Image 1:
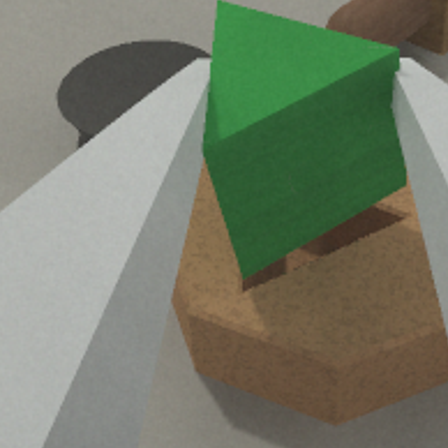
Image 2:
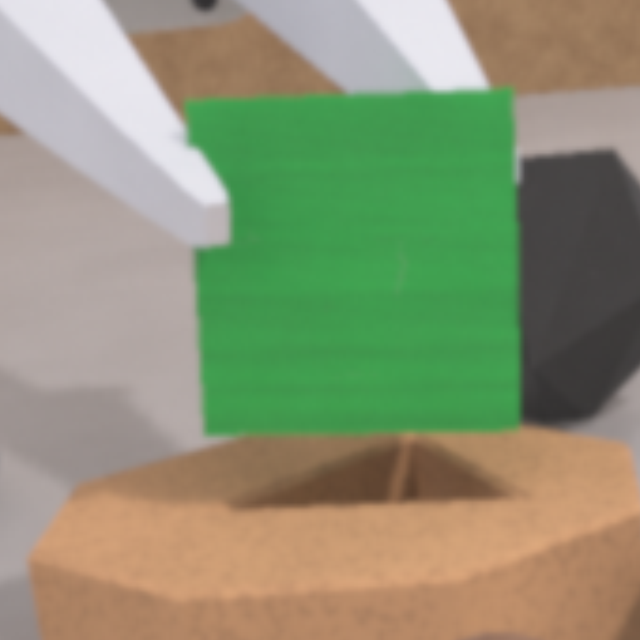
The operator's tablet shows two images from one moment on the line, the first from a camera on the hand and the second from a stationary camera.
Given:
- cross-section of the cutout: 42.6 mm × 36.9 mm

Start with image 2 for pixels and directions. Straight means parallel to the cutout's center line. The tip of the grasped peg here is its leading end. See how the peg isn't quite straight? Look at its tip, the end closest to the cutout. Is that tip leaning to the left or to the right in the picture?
Left
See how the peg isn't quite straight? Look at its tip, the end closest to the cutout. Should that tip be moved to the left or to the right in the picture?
Right
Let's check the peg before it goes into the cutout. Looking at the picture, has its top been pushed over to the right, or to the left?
Right
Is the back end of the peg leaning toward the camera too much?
No
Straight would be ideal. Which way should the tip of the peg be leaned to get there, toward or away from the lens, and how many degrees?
Away from the lens, 10.1°
